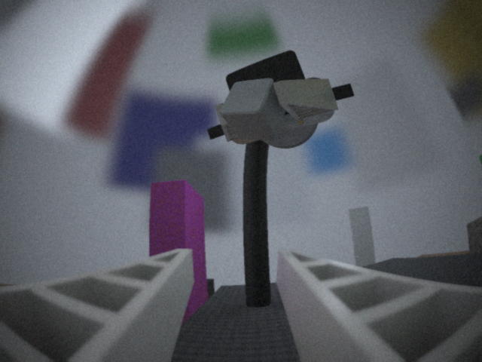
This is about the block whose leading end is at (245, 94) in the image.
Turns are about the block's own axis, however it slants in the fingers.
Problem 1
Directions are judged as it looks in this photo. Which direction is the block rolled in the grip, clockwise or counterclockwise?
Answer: Clockwise
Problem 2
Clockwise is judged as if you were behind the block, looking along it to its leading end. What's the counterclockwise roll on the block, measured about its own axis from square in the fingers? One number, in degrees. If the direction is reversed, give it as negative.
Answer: 22.0
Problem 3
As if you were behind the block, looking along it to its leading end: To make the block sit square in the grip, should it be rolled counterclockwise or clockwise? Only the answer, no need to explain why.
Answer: Clockwise
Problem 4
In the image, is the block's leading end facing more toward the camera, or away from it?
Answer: Toward
